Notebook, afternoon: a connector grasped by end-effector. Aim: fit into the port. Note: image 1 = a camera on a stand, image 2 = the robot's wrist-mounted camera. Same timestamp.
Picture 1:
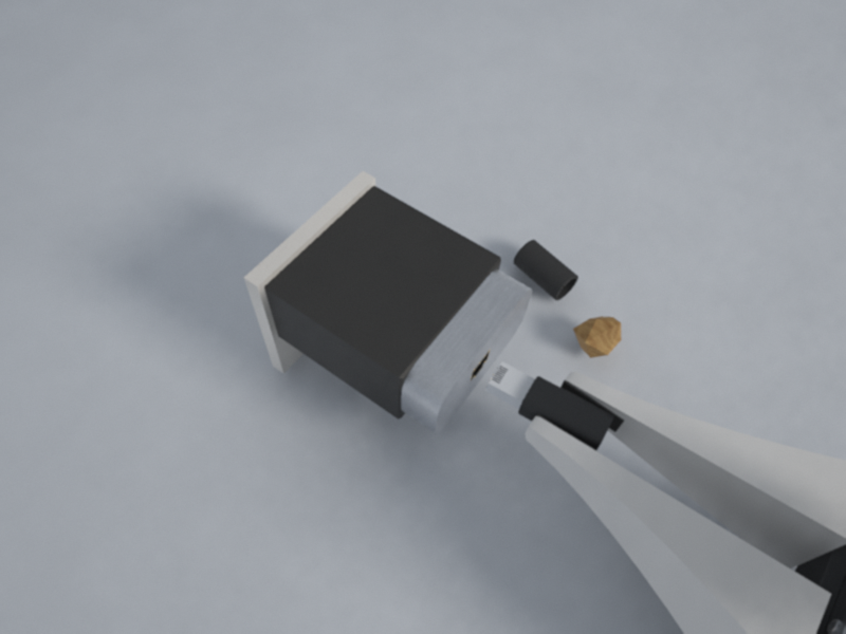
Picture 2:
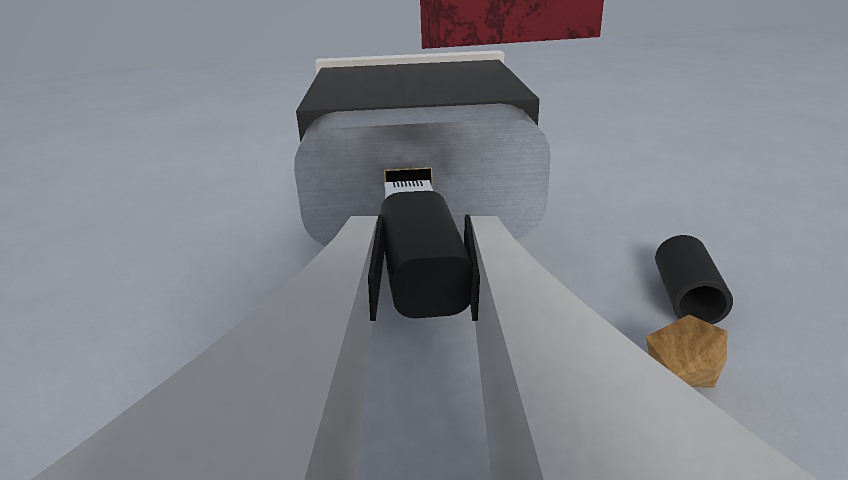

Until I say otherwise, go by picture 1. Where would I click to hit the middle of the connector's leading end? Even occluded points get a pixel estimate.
x=493, y=375
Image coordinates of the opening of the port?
x=480, y=365
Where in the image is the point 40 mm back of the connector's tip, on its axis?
x=586, y=426
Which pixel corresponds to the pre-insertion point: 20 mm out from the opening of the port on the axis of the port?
x=523, y=392
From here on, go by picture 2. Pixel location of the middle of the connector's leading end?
x=407, y=192
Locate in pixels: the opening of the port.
x=408, y=182
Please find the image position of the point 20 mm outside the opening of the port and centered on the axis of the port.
x=411, y=213
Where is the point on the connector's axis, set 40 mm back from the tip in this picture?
x=428, y=269
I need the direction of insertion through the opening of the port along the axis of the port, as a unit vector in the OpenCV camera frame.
[-0.06, -0.46, 0.89]
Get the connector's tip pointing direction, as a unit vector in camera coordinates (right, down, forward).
[-0.13, -0.46, 0.88]
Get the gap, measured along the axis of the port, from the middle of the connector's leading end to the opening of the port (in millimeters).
6.8 mm
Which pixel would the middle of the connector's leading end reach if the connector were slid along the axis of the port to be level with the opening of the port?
x=406, y=183
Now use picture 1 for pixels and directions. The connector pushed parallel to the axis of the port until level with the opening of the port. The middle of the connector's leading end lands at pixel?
x=479, y=366
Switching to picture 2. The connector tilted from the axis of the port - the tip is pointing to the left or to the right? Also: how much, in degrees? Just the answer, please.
Left, 4°
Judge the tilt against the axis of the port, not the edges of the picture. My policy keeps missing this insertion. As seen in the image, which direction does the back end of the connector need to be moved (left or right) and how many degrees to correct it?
Left, 4 degrees
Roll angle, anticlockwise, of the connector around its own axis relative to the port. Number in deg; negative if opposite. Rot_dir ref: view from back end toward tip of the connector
-2
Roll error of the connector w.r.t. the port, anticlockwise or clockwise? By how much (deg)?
Clockwise, 2°
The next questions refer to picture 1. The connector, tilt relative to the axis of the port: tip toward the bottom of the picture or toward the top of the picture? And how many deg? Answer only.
Down, 4°
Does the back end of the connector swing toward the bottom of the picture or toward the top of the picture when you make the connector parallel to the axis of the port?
Down
